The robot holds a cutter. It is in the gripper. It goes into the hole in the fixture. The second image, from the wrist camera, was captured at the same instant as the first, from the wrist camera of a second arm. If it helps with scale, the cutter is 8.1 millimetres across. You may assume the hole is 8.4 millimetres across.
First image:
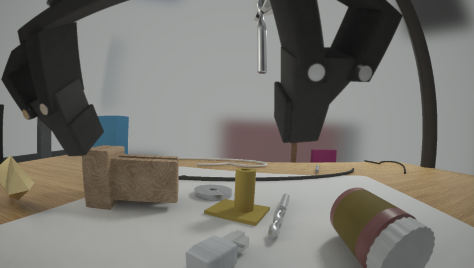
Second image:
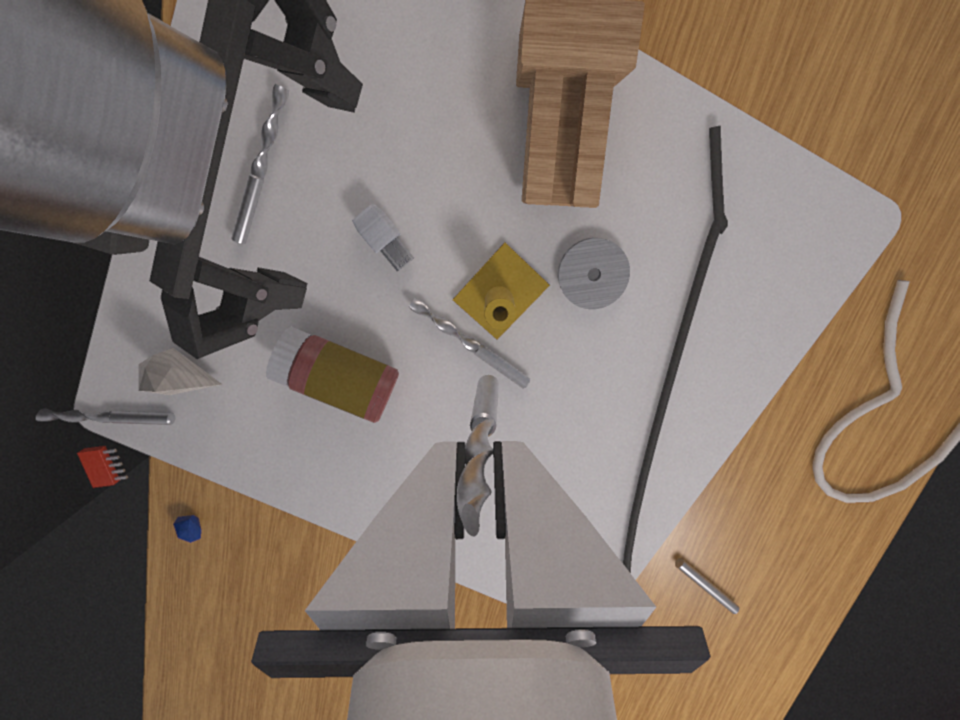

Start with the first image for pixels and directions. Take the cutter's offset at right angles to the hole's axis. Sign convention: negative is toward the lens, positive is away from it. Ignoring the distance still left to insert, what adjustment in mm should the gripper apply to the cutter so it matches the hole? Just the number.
2.2
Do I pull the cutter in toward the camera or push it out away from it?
Push it out away from the camera, 2.2 mm.
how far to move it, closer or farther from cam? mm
farther, 2.2 mm
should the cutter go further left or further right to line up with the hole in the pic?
further left
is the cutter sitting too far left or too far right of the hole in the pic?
too far right
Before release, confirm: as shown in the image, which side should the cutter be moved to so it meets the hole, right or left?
Left
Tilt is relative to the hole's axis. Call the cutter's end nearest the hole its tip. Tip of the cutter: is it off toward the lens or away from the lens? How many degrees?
Away from the lens, 3°
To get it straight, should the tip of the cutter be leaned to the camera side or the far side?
Lean it 3° to the camera side.
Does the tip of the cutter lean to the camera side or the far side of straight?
It leans to the far side, by 3°.
